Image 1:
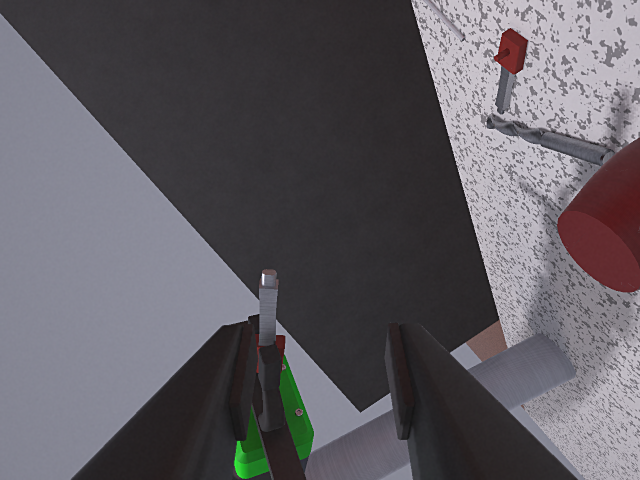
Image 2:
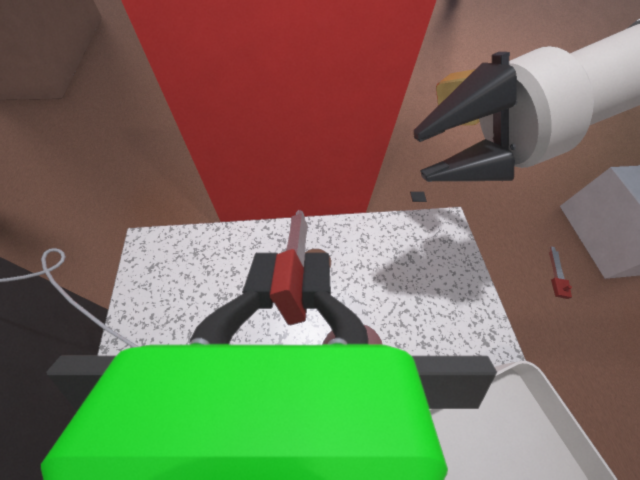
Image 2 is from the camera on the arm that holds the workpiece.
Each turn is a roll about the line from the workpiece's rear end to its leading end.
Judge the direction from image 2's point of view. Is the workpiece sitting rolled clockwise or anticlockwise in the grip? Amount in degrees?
21 deg anticlockwise

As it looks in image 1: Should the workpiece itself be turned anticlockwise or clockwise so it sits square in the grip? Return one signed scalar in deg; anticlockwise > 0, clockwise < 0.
+21

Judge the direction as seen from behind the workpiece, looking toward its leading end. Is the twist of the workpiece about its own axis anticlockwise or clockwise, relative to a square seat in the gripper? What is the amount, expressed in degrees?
21 deg anticlockwise
